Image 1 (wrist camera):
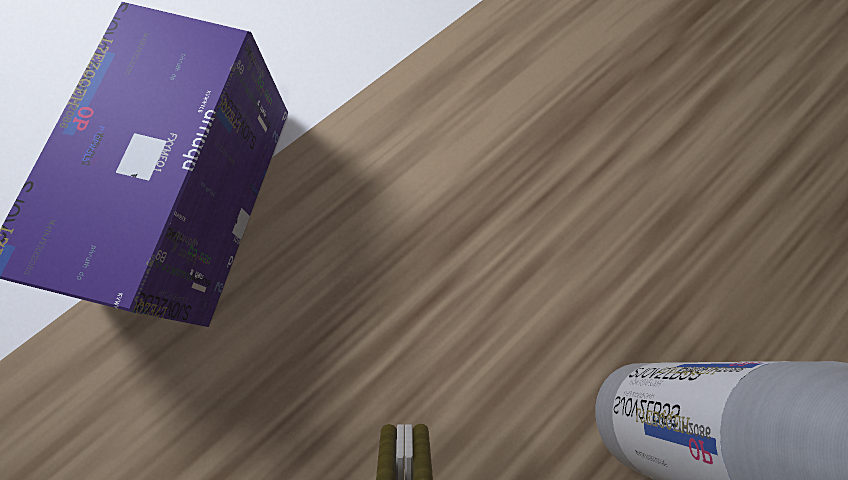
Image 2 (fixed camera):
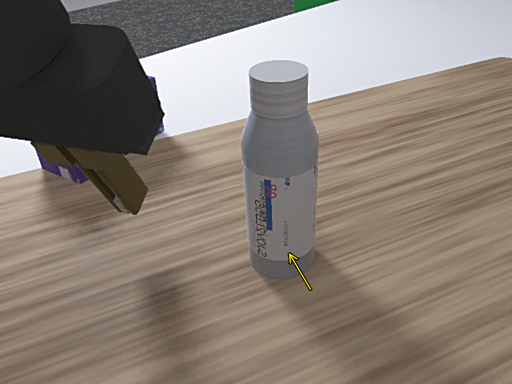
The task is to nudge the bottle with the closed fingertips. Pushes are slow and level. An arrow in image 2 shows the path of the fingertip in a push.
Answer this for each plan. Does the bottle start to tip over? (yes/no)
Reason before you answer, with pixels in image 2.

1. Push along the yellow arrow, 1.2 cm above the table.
Center of mass: (280, 184)
Path: (310, 289) to (289, 254)
The push is 1.2 cm up, and the edge of the base is 2.0 cm past the center of mass.
Tipping takes table friction over about 1.7, and most tables have less.
Answer: no
